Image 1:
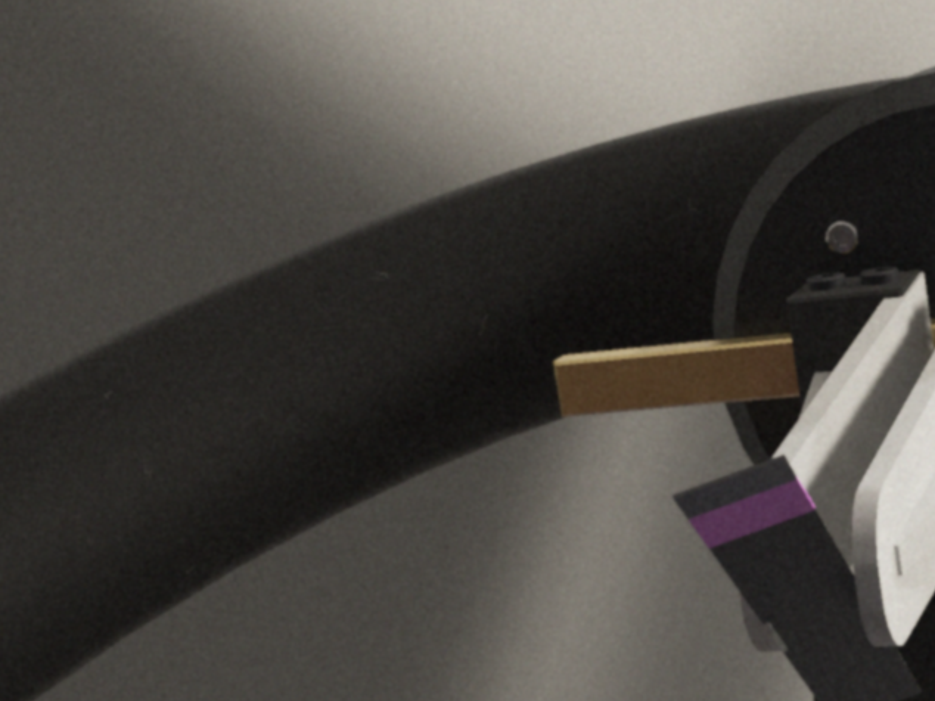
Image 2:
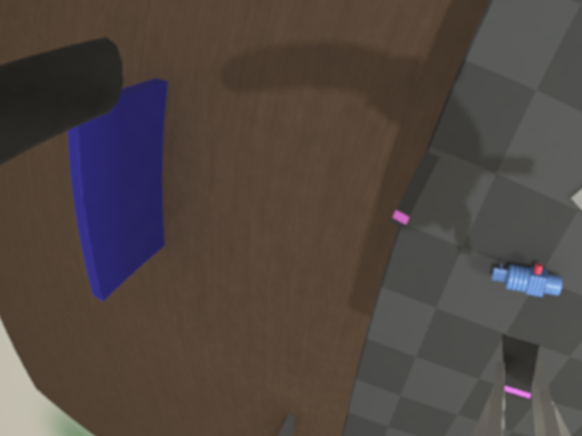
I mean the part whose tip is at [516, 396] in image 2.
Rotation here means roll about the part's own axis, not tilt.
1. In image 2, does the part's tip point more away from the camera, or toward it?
Away

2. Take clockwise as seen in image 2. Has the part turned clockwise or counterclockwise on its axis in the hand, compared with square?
Clockwise

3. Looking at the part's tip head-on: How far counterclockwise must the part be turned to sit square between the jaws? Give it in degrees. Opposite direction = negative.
-17

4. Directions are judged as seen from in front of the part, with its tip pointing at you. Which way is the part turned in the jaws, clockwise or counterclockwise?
Counterclockwise

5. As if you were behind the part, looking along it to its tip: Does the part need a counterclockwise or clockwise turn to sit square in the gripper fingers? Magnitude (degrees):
Counterclockwise, 17°
